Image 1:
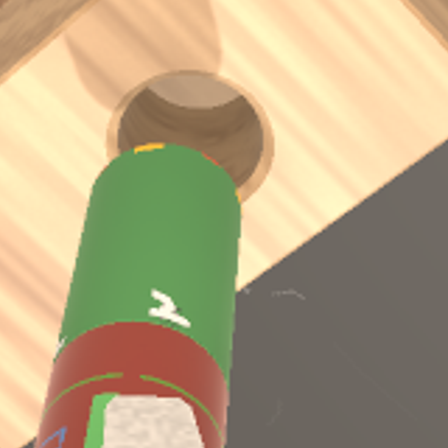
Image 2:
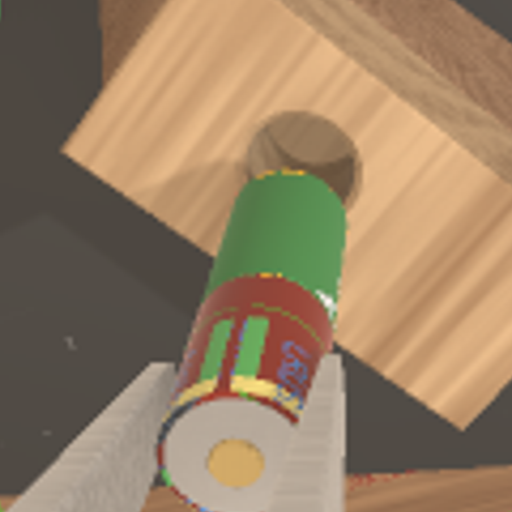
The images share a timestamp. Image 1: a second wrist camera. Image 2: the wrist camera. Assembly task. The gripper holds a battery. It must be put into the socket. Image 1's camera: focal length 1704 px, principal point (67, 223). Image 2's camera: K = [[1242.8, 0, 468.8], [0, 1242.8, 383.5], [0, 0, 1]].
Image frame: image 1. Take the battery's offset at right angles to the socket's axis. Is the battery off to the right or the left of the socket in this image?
The left
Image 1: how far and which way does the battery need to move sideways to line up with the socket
2 mm right
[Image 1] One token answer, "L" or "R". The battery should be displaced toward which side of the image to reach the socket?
R
